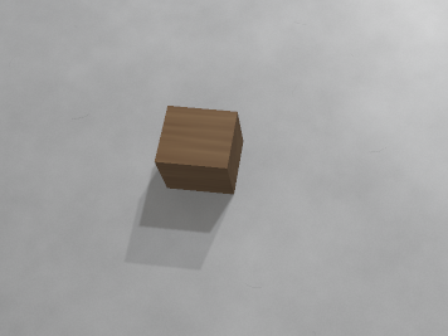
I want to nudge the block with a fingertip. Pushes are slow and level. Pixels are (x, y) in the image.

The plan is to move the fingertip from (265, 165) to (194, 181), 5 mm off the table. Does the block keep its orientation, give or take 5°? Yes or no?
No
